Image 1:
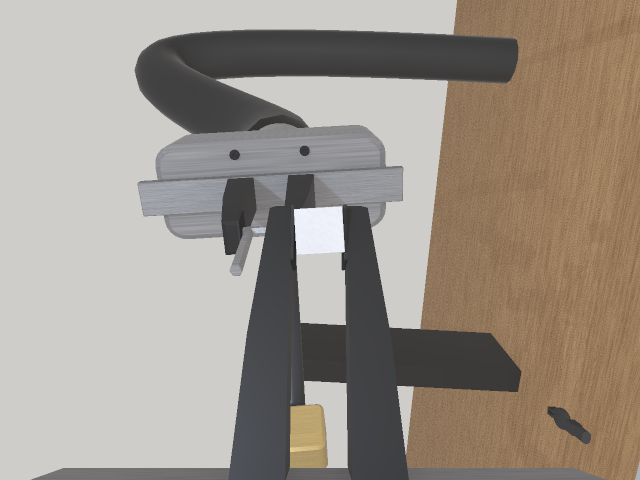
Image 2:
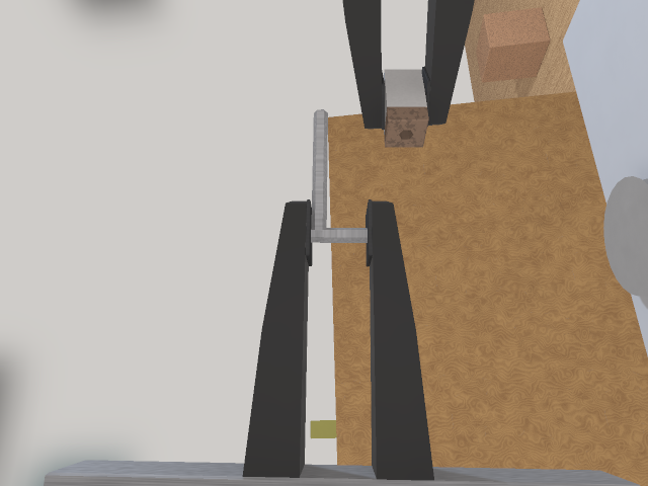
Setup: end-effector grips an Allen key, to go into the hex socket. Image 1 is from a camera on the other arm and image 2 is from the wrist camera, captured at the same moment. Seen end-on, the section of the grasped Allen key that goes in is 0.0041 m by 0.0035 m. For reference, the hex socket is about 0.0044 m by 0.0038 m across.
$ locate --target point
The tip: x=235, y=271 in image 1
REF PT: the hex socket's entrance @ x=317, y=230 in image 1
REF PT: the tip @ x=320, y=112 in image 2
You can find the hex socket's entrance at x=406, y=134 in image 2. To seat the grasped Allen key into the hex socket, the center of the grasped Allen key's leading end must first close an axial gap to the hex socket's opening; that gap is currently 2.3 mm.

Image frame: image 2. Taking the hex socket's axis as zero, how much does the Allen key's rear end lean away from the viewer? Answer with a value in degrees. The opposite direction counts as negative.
19
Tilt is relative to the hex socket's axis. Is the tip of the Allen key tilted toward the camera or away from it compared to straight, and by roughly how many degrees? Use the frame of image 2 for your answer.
Toward the camera, 19°
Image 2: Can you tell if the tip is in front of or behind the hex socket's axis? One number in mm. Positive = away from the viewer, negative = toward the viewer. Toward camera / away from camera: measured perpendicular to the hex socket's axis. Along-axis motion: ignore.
-12.4
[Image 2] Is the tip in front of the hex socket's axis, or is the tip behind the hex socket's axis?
in front
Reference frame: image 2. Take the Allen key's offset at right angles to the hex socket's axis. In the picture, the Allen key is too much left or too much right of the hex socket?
Too much left
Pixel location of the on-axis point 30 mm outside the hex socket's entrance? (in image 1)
x=316, y=230
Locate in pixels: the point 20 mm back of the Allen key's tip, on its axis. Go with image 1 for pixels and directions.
x=243, y=247
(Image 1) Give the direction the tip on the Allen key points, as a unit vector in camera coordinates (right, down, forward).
[0.03, 0.34, -0.94]
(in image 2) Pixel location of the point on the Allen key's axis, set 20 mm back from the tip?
x=319, y=178
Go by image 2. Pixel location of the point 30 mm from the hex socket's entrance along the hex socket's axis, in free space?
x=414, y=213
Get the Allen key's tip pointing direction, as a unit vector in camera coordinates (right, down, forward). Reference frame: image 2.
[0.01, -0.96, 0.26]
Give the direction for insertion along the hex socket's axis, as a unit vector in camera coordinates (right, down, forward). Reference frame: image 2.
[0.03, -0.83, 0.56]
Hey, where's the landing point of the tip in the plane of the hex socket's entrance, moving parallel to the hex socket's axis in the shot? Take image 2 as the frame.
x=321, y=106
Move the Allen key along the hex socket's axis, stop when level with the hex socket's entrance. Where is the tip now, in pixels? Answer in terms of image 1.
x=234, y=271
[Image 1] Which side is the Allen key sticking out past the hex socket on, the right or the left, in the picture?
left
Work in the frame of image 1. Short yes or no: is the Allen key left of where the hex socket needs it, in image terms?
Yes
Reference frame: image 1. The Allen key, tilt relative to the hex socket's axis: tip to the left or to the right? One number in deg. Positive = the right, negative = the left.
1
